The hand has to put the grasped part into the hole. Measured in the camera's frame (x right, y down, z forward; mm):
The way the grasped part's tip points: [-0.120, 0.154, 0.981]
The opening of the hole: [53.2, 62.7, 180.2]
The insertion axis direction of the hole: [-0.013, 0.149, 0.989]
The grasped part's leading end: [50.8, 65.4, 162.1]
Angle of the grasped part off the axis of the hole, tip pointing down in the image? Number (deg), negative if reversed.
0
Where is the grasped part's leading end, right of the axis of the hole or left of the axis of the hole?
left
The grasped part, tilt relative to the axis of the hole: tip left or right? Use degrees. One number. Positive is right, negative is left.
-6
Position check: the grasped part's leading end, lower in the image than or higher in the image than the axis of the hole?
lower
